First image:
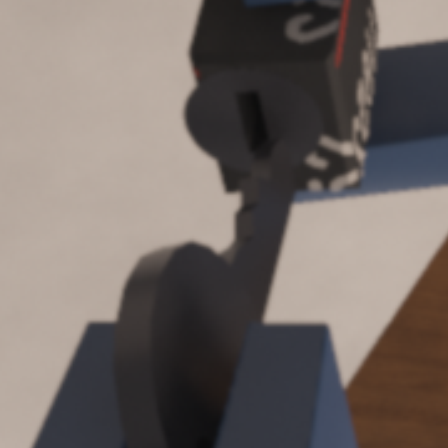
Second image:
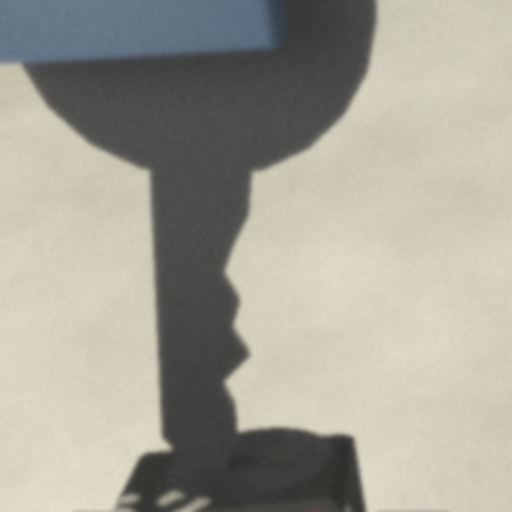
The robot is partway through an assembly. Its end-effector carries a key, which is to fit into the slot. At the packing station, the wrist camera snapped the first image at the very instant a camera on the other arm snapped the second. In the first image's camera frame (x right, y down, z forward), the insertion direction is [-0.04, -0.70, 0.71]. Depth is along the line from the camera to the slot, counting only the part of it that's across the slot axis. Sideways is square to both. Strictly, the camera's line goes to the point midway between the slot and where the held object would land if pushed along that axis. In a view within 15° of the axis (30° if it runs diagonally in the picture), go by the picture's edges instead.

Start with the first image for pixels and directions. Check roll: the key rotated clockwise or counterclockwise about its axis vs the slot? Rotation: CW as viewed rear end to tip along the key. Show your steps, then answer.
Across its tip, its midline runs from (268, 150) to (286, 146)
Matched to the slot, that would run from (268, 148) to (287, 148)
So it's rolled about 13° counterclockwise
Answer: Counterclockwise
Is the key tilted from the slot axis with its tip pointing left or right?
Right
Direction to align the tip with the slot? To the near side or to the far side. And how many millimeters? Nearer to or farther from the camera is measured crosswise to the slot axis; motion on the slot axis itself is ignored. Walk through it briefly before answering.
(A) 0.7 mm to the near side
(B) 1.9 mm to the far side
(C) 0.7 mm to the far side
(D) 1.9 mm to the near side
The first image: tip at (277, 148), slot at (253, 122)
The second image: tip at (210, 465), slot at (249, 462)
Let g be the gap along the axis, d the offset away from the first image's camera, and s the offset to the right in the first image
s ≈ 2.7 mm
In the first image it looks 2.0 mm out along the axis: 0.67 g + 0.74 d - 0.01 s = 2.0
In the second image it looks -3.0 mm across the axis (right is positive): -0.86 d - 0.51 s = -3.0
Solving: g = 0.9 mm, d = 1.9 mm
Answer: D
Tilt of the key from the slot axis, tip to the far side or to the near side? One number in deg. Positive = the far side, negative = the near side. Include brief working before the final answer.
If it were straight, the key would be seen about 43° from end-on
It's seen about 34° from end-on
Its rear end leans 43 - 34 = 9° to the near side, so its tip points to the far side
Answer: 9
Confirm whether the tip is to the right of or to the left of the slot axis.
Right
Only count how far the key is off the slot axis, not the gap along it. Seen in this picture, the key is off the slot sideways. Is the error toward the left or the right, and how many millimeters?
Toward the right, 2.7 mm
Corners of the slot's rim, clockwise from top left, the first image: (234, 91), (258, 90), (272, 151), (248, 152)
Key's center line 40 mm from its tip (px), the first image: (199, 432)
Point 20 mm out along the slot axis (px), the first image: (223, 272)
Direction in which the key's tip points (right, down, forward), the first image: [-0.03, -0.58, 0.81]
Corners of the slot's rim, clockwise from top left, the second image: (203, 460), (299, 451), (296, 463), (198, 473)
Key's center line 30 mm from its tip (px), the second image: (199, 91)
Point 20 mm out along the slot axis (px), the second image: (203, 227)
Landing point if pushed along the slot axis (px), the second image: (213, 476)
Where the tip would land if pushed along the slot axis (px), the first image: (278, 141)
